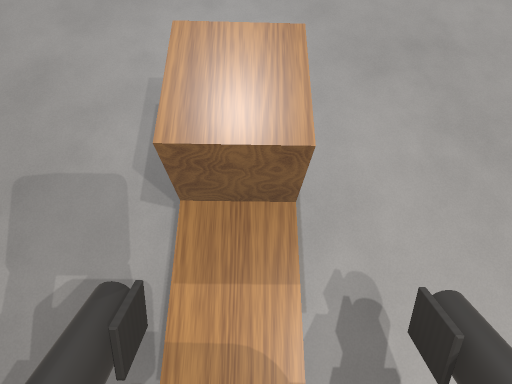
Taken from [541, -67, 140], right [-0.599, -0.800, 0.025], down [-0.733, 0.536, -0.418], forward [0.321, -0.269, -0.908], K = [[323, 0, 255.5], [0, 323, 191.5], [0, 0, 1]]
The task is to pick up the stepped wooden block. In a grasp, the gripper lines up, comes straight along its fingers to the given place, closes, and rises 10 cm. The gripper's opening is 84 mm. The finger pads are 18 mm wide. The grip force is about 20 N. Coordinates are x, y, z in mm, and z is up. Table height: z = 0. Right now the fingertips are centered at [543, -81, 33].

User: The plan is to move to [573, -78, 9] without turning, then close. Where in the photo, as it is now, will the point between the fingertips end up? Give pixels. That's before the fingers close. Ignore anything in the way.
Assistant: [221, 253]

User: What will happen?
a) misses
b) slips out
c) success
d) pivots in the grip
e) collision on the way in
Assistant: c
